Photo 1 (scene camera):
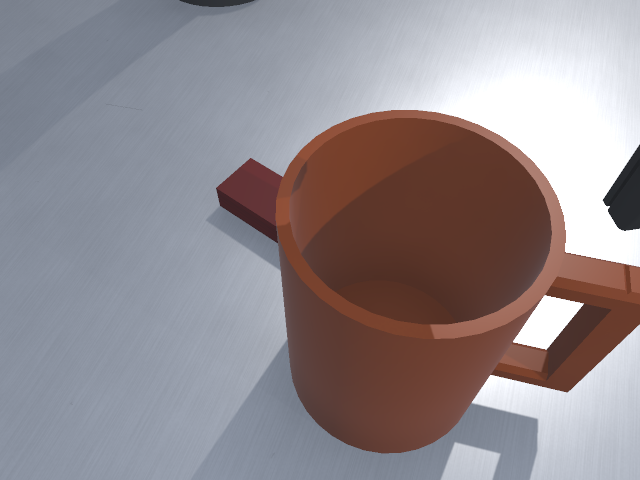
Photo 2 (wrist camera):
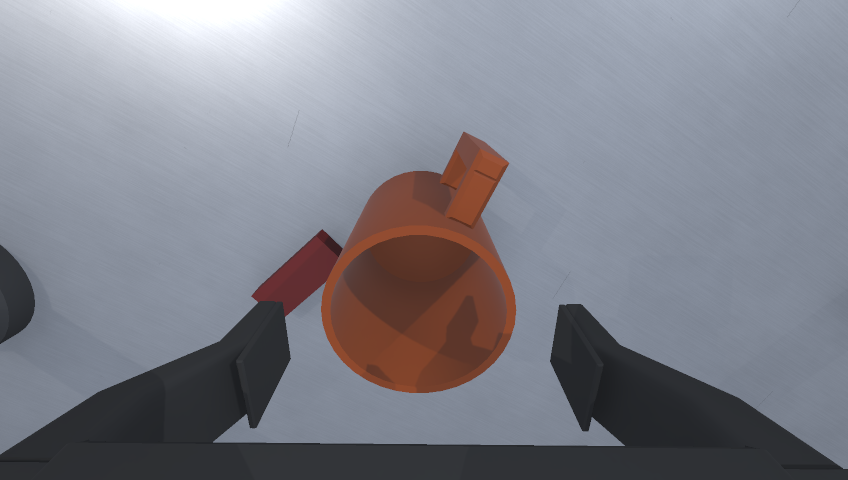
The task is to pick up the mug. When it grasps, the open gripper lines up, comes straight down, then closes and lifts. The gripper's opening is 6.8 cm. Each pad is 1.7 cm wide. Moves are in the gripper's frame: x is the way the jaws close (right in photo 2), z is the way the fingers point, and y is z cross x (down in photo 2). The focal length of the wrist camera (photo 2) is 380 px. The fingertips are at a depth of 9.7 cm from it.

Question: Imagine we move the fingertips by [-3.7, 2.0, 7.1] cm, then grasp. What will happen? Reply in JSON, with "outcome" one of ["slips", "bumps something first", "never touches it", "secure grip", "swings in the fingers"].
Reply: {"outcome": "secure grip"}

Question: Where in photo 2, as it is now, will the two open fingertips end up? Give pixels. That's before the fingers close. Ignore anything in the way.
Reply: [263, 273] and [414, 275]

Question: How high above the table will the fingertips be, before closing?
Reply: 6.7 cm

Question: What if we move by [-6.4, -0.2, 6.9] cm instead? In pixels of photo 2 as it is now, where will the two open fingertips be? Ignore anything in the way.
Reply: [190, 228] and [351, 229]

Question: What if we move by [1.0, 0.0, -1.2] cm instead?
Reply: [312, 362] and [614, 365]
